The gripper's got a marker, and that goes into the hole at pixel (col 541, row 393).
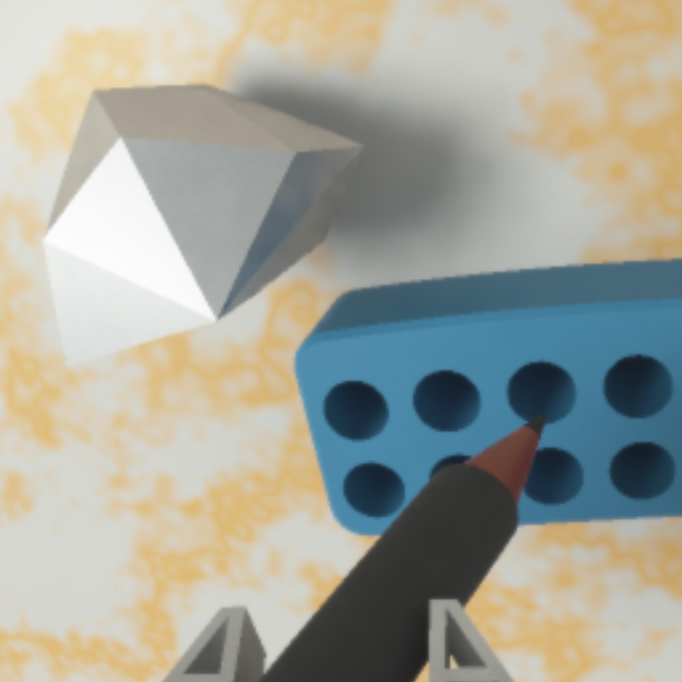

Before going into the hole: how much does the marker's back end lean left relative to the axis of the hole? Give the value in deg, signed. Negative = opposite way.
18
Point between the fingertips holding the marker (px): (343, 628)
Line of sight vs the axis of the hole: 24°
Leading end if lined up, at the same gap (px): (534, 479)
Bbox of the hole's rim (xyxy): [506, 361, 576, 424]
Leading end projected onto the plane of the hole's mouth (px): (548, 342)
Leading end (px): (542, 418)
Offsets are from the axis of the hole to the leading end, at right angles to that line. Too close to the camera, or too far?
Too close.
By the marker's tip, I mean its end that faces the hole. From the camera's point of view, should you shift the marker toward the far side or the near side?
The far side
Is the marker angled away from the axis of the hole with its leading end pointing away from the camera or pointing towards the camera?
Towards
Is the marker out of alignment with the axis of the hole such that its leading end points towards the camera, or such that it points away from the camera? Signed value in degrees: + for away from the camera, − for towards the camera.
-4
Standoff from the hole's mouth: 39.5 mm
